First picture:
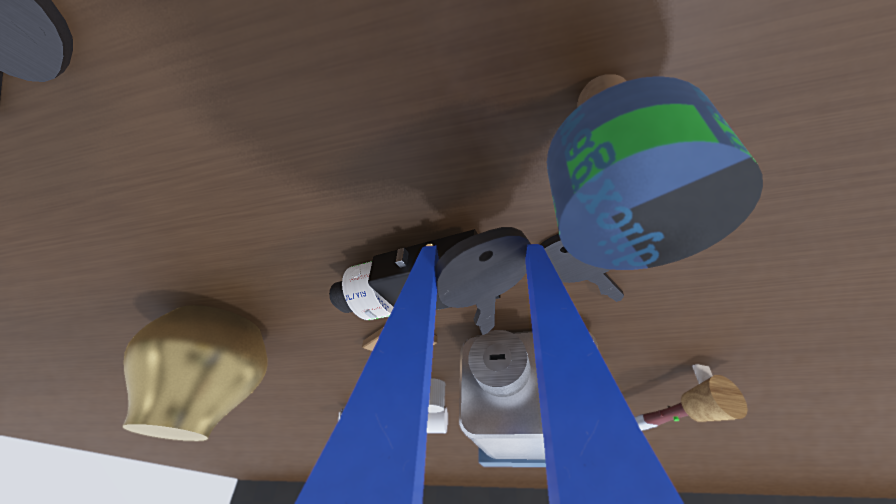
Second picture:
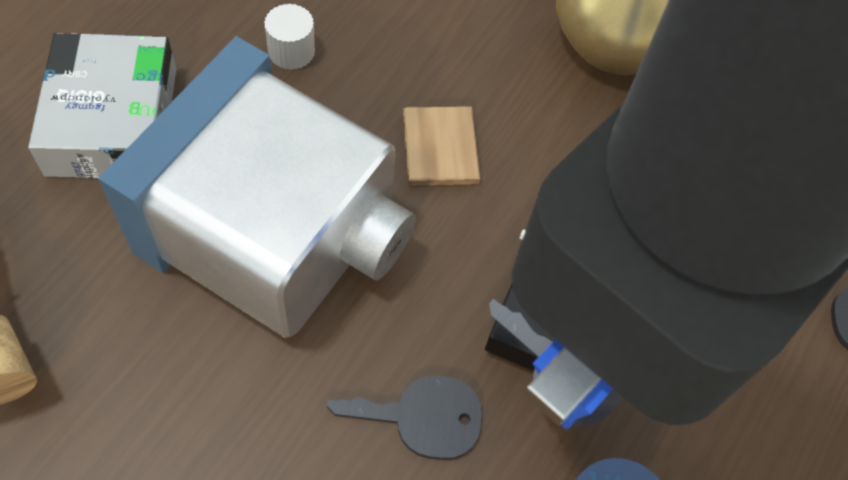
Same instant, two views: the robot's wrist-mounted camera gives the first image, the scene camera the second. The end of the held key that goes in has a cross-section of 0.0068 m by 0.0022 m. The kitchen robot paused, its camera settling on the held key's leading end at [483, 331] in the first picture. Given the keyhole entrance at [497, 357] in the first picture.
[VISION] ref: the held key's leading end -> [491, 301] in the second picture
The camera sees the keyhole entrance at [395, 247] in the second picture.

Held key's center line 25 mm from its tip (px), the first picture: [483, 294]
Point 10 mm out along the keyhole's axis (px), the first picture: [493, 348]
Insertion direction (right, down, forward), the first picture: [0.27, 0.60, 0.75]
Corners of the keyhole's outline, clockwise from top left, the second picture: [401, 238], [400, 241], [389, 256], [389, 253]
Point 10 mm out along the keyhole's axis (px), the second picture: [419, 262]
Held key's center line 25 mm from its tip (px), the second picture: [549, 351]
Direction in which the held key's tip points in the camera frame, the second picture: [-0.73, -0.63, 0.27]
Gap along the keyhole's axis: 38.7 mm
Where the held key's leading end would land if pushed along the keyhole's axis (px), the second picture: [393, 242]
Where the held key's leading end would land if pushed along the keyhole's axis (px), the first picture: [501, 369]
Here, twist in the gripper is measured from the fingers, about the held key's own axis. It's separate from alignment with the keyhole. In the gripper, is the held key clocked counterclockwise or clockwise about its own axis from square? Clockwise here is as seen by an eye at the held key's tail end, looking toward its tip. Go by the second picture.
Counterclockwise
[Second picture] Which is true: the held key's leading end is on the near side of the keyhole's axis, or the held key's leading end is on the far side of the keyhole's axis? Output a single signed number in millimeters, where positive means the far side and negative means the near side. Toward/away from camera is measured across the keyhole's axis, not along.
-6.0
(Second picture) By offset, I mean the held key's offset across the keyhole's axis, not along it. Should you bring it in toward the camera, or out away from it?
Out away from it
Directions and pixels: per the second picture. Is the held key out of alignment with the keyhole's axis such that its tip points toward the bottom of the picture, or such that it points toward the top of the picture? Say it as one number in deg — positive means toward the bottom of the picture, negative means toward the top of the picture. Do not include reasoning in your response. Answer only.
-10
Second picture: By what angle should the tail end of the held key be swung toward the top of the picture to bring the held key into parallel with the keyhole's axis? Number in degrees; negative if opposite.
10
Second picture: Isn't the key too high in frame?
Yes
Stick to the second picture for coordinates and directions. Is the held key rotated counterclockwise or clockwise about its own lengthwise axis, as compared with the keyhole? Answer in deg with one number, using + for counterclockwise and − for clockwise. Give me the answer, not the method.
24
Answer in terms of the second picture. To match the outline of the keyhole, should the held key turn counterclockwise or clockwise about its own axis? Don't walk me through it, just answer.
Clockwise
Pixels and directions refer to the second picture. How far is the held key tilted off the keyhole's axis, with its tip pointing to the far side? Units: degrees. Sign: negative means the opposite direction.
5
